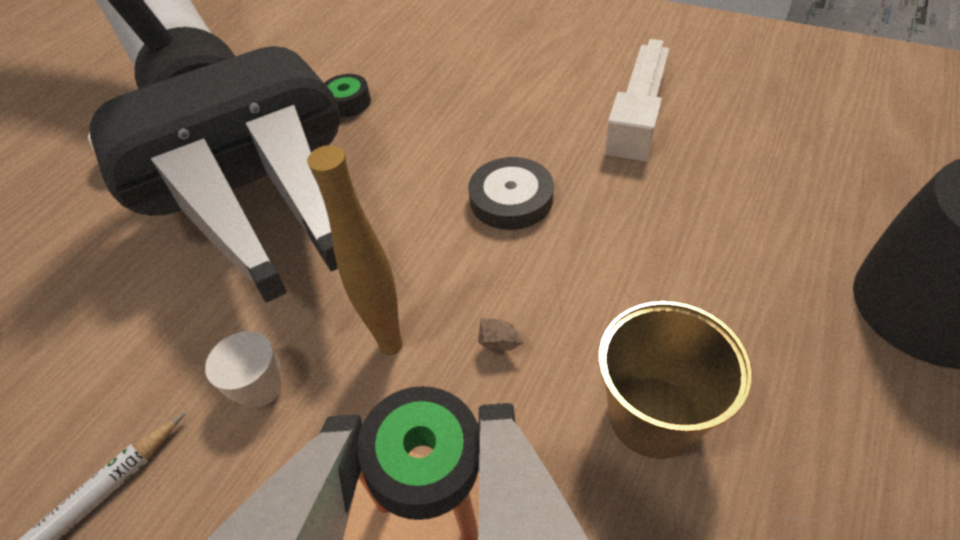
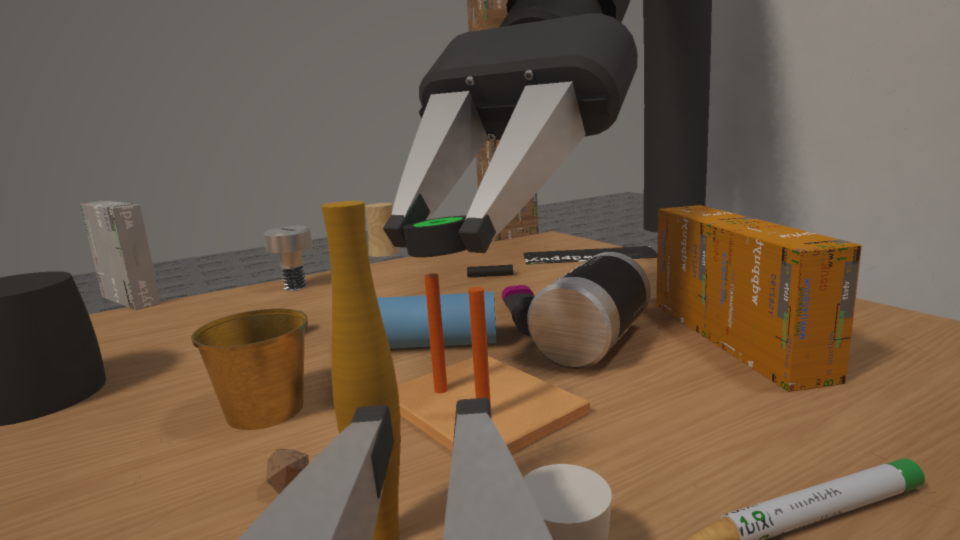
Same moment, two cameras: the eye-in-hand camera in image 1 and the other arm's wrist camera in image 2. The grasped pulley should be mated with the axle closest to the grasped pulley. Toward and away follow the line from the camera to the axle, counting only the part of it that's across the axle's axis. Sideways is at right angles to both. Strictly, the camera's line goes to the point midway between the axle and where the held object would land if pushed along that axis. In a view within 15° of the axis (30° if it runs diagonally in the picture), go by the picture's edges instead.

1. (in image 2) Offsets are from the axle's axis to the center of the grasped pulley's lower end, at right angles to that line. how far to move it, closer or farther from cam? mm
farther, 4.1 mm
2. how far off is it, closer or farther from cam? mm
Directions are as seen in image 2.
closer, 4.1 mm
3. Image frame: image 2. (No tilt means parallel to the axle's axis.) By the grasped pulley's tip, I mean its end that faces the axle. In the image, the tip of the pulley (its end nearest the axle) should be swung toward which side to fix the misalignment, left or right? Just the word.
left
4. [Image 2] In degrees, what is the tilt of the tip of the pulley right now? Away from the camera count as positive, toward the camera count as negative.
-3°
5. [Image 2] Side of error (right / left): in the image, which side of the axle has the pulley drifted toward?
Right
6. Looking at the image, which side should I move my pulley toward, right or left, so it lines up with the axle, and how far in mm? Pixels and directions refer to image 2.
Left, 5.9 mm
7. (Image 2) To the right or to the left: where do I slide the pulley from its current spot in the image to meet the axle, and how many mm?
To the left, 5.9 mm
